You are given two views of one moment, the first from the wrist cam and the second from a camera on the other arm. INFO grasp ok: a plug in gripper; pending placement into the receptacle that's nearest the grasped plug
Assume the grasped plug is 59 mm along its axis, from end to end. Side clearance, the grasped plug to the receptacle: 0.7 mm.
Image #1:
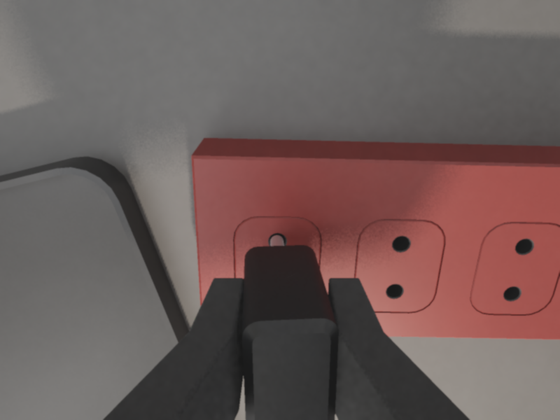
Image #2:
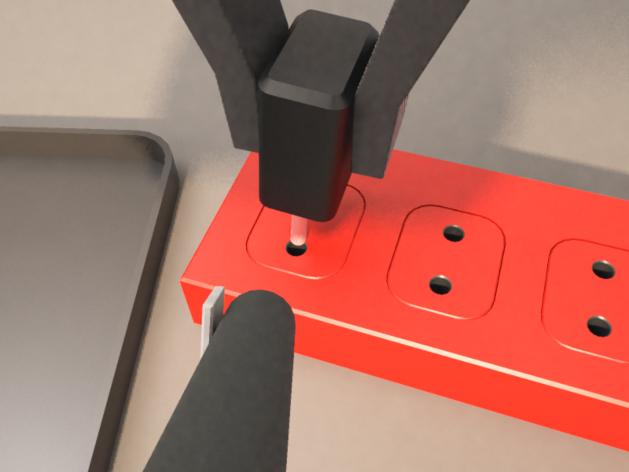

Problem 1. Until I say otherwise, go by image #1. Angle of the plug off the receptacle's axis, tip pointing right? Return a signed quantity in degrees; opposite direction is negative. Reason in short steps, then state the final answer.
Tip at (277, 265)
50 mm back along its center line: (288, 363)
If it were straight, that would be at (272, 370)
The difference has a component of 15.3 px right
At about 4.16 px/mm, that's 15.3 / 4.16 = 3.7 mm
Its back end leans asin(3.7 / 50) = 4° that way, so its tip points left
Answer: -4

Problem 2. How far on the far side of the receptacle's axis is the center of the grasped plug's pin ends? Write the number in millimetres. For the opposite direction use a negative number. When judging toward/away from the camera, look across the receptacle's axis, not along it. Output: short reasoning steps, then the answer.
Image #1: tip at (277, 265), receptacle at (277, 265)
Image #2: tip at (308, 216), receptacle at (307, 223)
Let g be the gap along the axis, d the offset away from image #1's camera, and s the offset to the right in image #1
s ≈ 0.0 mm
In image #1 it looks 0.0 mm out along the axis: 0.5 g + 0.87 d = 0.0
In image #2 it looks 1.9 mm out along the axis: 0.63 g - 0.72 d - 0.29 s = 1.9
Solving: g = 1.8 mm, d = -1.0 mm
Answer: -1.0

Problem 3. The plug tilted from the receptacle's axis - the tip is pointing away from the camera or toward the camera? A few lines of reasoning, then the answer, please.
Tip at (277, 265)
50 mm back along its center line: (288, 363)
If it were straight, that would be at (272, 370)
The difference has a component of 6.9 px toward the camera
At about 3.27 px/mm, that's 6.9 / 3.27 = 2.1 mm
Its back end leans asin(2.1 / 50) = 2° that way, so its tip points away from the camera
Answer: Away

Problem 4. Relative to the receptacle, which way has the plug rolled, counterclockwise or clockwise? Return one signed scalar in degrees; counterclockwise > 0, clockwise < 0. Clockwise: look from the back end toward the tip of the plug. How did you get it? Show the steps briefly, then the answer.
Across its tip, its midline runs from (270, 266) to (283, 265)
Matched to the receptacle, that would run from (270, 265) to (283, 265)
So it's rolled about 1° counterclockwise
Answer: +1
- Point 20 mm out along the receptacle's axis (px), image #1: (275, 298)
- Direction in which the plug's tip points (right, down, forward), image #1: [-0.07, -0.35, 0.93]
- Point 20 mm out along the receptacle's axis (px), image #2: (304, 177)
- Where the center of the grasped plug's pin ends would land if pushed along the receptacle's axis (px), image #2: (308, 220)
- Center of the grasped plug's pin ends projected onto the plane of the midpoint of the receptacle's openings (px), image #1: (277, 263)

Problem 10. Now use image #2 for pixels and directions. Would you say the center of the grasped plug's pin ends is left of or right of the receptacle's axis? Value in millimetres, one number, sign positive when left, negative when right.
-0.4
